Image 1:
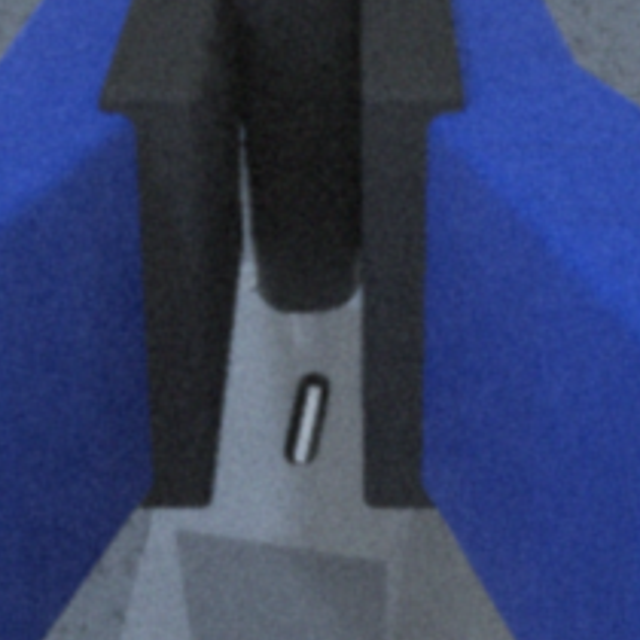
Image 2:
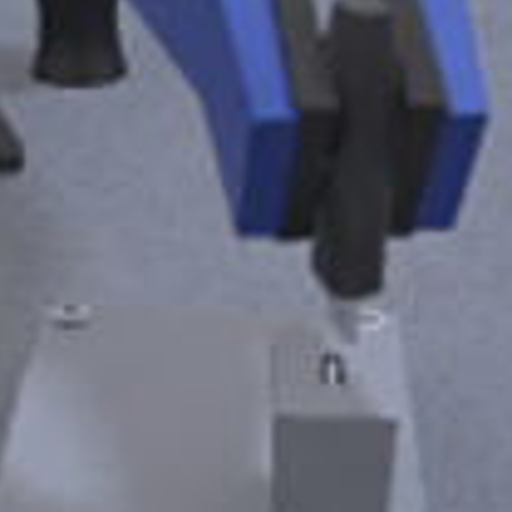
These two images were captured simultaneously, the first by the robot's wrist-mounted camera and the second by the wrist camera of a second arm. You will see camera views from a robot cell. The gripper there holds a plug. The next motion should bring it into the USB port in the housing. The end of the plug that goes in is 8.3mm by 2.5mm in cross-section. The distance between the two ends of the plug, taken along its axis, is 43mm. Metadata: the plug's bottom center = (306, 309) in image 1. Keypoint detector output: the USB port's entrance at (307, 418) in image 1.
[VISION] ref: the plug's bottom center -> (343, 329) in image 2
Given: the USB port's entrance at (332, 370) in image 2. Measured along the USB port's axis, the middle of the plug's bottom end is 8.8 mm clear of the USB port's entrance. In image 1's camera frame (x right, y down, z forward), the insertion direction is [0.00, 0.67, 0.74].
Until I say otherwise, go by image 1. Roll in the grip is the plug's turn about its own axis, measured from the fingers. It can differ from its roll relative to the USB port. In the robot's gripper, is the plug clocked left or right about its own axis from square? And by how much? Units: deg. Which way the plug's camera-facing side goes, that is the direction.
Right, 8°
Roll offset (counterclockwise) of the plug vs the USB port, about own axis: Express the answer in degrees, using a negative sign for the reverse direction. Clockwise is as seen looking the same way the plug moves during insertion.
17
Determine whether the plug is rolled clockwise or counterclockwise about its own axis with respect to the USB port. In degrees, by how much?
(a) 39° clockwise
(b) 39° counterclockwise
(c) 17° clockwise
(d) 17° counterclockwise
d
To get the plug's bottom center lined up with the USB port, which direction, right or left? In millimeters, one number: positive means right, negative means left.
-0.2
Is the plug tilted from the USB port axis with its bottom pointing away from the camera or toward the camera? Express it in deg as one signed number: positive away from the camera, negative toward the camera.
1
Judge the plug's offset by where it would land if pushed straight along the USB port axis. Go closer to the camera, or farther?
Closer.
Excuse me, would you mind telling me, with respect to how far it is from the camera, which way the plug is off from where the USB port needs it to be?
Too far from the camera
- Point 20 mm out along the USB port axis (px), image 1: (302, 267)
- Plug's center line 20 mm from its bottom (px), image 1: (300, 144)
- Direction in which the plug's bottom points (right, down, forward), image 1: [0.00, 0.66, 0.75]
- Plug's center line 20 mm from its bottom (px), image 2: (352, 185)
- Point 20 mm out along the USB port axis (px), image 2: (341, 236)
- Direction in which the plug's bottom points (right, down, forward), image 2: [0.00, 0.88, 0.47]
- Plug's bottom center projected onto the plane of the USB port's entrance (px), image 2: (339, 387)
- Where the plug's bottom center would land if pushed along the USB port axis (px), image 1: (308, 372)
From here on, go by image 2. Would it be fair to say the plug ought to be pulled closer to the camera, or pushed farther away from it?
pushed
